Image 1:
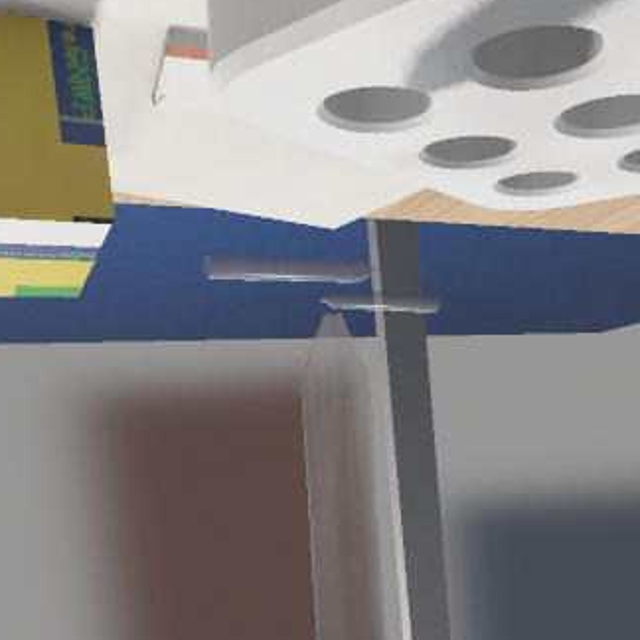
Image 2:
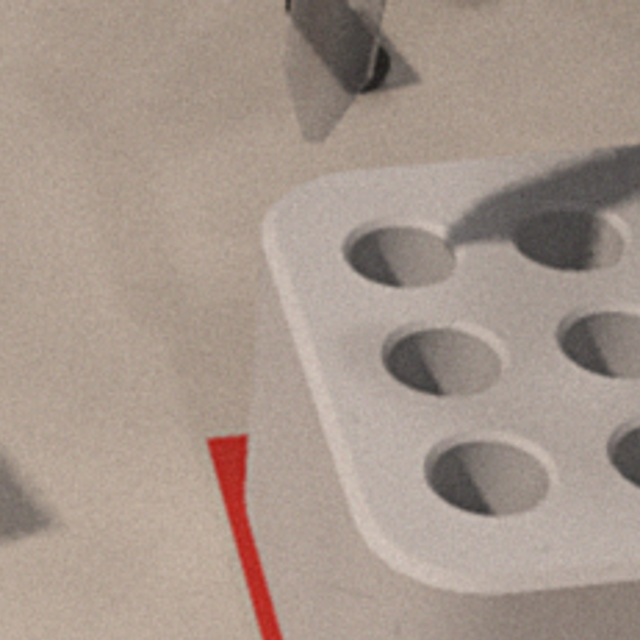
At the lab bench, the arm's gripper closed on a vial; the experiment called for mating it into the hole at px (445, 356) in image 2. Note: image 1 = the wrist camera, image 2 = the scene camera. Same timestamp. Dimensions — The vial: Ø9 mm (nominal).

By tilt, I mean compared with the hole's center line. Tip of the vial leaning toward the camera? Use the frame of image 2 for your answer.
Yes
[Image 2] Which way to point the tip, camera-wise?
Away from the camera.
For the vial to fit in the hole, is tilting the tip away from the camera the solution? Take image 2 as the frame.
Yes
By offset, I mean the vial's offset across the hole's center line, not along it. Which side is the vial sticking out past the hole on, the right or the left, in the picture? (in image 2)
left
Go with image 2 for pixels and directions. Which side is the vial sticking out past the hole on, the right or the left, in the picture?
left
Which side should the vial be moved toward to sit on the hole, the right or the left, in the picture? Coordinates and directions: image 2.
right
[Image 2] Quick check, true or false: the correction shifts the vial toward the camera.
True
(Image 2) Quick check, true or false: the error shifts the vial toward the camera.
False
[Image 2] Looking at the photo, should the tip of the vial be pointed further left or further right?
It should be pointed further right.
